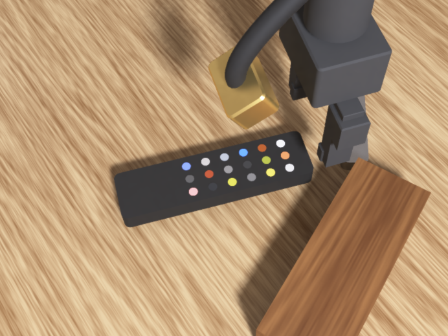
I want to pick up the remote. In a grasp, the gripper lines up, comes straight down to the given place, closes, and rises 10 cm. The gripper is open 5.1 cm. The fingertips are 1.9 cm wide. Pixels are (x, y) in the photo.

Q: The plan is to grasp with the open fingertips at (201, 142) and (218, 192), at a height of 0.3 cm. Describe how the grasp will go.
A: A finger hits the remote on the way in.
